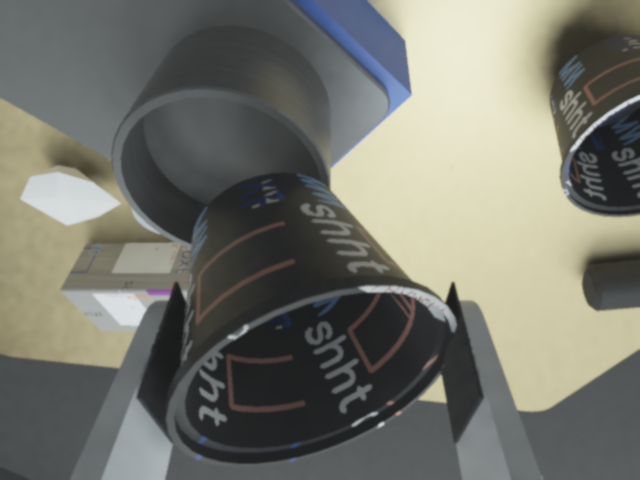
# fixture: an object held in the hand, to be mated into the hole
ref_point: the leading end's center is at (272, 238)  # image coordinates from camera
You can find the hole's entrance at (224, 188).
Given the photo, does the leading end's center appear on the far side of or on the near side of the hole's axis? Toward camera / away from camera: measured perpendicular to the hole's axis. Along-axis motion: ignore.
far side
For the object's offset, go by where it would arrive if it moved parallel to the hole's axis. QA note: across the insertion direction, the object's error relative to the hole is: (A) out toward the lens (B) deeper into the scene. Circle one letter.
B
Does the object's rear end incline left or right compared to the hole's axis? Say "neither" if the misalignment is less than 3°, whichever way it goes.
right
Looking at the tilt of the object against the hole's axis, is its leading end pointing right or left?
left
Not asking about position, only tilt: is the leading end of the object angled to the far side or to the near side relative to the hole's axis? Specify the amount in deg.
far side, 9.0°
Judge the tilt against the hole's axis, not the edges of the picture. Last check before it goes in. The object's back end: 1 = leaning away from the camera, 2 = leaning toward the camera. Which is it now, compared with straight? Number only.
2
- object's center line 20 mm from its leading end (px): (296, 307)
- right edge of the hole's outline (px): (318, 208)
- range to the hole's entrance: 9.4 cm
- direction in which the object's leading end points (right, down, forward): [-0.32, -0.63, 0.71]
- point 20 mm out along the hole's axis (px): (204, 259)
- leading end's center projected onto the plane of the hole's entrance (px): (274, 221)
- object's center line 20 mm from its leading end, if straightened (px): (261, 315)
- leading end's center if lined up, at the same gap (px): (219, 205)
